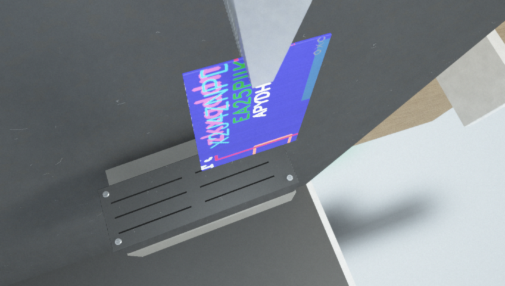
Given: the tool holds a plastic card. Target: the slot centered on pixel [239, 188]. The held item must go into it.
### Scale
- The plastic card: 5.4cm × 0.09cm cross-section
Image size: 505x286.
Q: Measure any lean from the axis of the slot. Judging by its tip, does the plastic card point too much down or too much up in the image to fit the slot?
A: down
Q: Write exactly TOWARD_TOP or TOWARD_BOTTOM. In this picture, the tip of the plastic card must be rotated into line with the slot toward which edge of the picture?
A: TOWARD_TOP
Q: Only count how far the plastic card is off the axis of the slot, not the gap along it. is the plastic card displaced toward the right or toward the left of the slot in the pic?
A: toward the right
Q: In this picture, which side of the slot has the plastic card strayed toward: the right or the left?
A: It has strayed toward the right.
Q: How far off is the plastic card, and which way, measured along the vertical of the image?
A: 3 mm toward the top
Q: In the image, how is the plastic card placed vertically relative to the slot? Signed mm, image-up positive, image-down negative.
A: +3 mm
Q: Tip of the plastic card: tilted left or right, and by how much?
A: Left by 3°
